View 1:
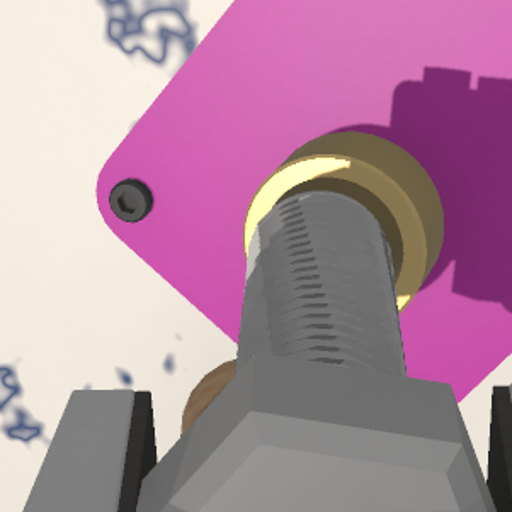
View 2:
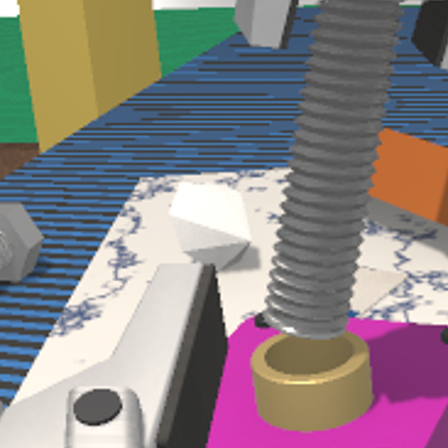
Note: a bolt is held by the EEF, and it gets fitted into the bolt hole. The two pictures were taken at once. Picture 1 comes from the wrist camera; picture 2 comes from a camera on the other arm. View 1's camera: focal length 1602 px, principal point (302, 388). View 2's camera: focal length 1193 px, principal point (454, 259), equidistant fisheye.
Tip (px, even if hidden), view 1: (319, 255)
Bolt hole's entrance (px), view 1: (332, 247)
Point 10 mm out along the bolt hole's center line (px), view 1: (308, 276)
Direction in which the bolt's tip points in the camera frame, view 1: [0.00, -0.40, 0.92]
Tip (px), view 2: (304, 324)
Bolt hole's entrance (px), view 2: (309, 352)
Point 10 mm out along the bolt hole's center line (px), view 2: (303, 303)
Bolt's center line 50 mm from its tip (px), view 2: (352, 51)
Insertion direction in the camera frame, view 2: [0.05, 0.91, 0.40]
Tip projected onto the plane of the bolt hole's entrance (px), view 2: (307, 350)
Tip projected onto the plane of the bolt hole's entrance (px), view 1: (332, 240)
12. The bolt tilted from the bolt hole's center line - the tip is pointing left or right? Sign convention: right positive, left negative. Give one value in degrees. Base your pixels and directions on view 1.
-16
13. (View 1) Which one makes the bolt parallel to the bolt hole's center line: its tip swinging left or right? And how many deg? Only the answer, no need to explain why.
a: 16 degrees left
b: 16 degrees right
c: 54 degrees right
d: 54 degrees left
b
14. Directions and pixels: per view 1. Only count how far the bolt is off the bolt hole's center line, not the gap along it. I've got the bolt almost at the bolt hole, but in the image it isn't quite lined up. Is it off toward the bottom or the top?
top
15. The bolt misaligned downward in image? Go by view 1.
No
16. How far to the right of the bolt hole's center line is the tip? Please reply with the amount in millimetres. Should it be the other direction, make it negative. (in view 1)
0.0
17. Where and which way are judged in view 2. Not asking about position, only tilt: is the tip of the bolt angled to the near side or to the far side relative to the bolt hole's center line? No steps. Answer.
Near side
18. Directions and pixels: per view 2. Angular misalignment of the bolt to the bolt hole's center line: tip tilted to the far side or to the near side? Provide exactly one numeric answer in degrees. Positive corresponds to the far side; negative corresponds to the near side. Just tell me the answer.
-5
